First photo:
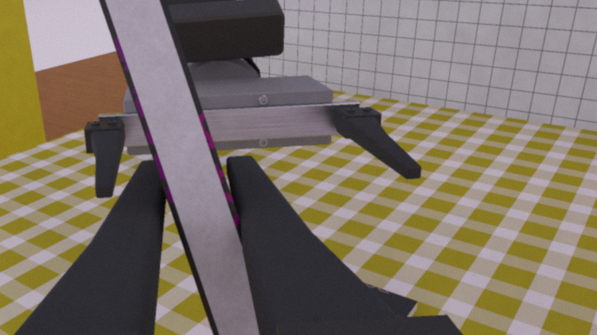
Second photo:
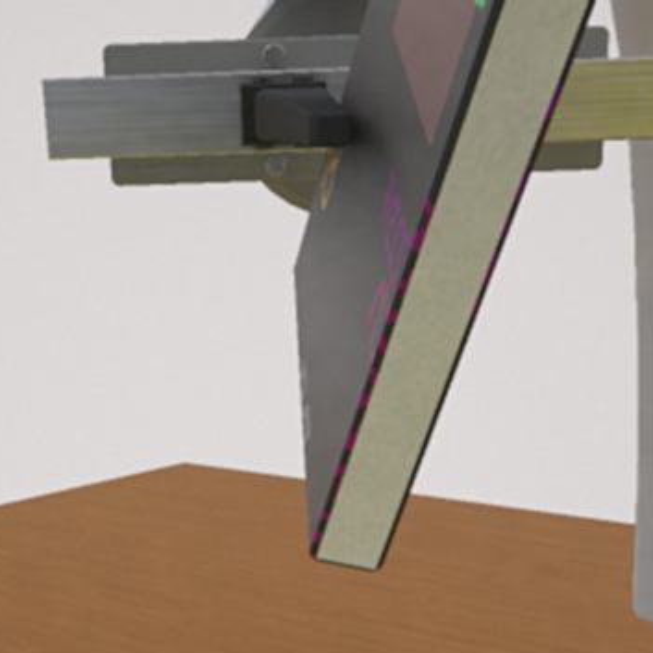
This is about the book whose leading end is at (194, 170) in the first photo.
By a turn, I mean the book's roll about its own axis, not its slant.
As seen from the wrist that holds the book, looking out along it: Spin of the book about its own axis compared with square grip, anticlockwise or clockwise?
Anticlockwise

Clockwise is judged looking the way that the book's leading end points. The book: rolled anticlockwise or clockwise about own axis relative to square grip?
Anticlockwise

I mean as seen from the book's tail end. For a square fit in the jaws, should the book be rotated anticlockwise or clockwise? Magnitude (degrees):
16° clockwise

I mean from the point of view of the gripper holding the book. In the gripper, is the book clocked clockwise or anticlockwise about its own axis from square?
Anticlockwise
